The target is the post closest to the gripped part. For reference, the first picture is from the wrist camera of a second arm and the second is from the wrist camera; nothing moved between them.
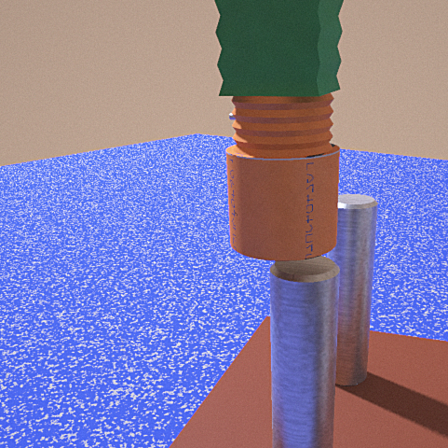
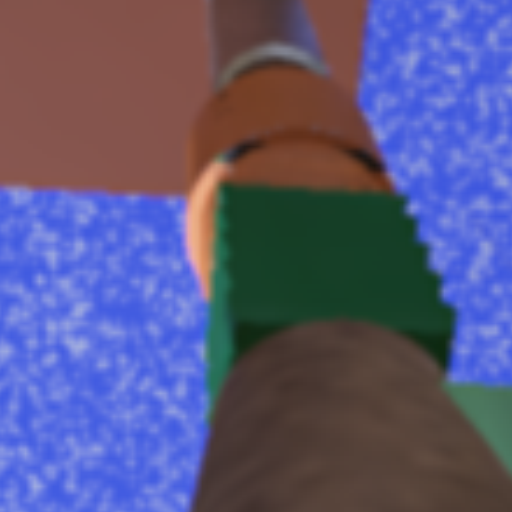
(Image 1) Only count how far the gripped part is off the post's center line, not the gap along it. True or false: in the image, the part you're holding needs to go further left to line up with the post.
False
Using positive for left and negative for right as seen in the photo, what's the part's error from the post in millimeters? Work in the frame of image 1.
+4.7 mm
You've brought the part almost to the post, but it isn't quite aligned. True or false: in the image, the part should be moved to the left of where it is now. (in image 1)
False
